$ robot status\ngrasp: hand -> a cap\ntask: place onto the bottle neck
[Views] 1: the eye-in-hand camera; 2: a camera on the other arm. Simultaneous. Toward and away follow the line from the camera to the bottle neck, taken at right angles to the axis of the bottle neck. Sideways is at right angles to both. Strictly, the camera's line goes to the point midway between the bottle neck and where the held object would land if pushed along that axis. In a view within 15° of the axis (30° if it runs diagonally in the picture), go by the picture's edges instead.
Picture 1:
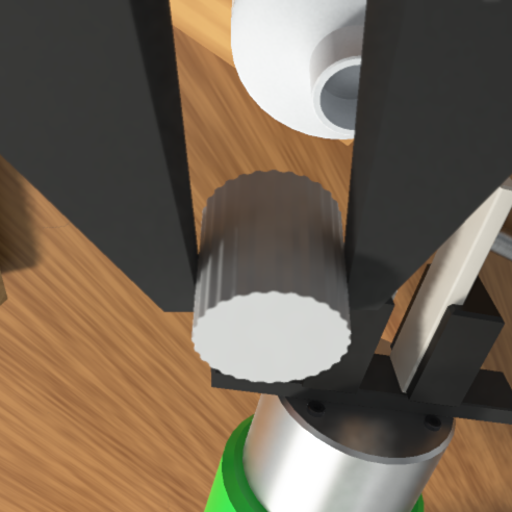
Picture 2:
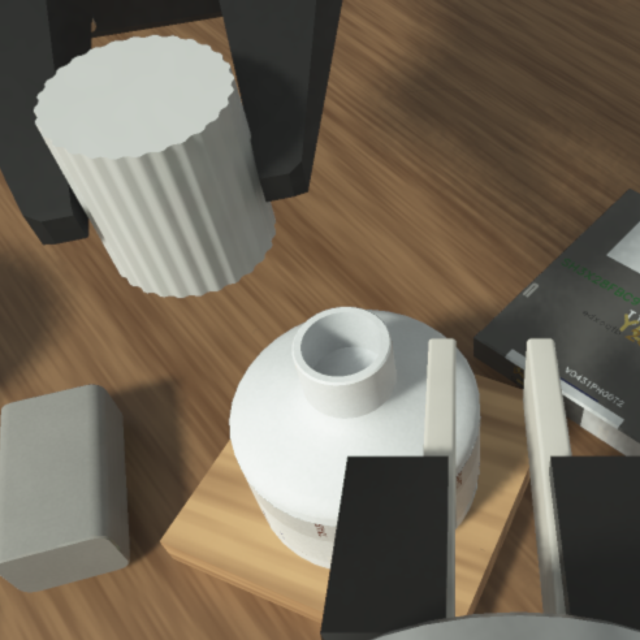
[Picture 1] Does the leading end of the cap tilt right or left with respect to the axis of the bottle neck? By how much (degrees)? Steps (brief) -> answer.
Leading end at (271, 222)
20 mm back along its center line: (271, 309)
If it were straight, that would be at (272, 306)
The difference has a component of 1.6 px left
At about 6.03 px/mm, that's 1.6 / 6.03 = 0.3 mm
Its back end leans asin(0.3 / 20) = 1° that way, so its leading end points right
Final answer: right, 1 degree
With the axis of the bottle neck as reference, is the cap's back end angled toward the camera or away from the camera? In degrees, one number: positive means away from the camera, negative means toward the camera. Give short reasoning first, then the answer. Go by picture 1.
Leading end at (271, 222)
20 mm back along its center line: (271, 309)
If it were straight, that would be at (272, 306)
The difference has a component of 2.6 px away from the camera
At about 3.85 px/mm, that's 2.6 / 3.85 = 0.7 mm
Its back end leans asin(0.7 / 20) = 2° that way, so its leading end points toward the camera
Final answer: 2
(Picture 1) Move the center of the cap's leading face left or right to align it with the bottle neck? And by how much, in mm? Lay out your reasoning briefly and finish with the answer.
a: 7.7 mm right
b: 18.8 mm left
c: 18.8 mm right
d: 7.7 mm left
Leading end at (271, 222), bottle neck at (357, 98)
Gap along the axis ≈ 36.3 mm
Pushed straight on, it lands at (270, 104)
Its miss has a component of 87.6 px left
Scale that way ≈ 4.66 px/mm
Offset = 87.6 / 4.66 = 18.8 mm
Final answer: c
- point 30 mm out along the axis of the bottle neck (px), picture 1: (371, 192)
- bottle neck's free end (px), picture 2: (341, 343)
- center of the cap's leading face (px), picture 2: (195, 235)
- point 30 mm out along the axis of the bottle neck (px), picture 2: (317, 233)
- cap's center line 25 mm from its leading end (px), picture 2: (139, 101)
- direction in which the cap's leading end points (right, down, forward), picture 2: [0.02, 0.56, 0.83]
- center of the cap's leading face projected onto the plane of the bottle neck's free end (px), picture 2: (248, 370)
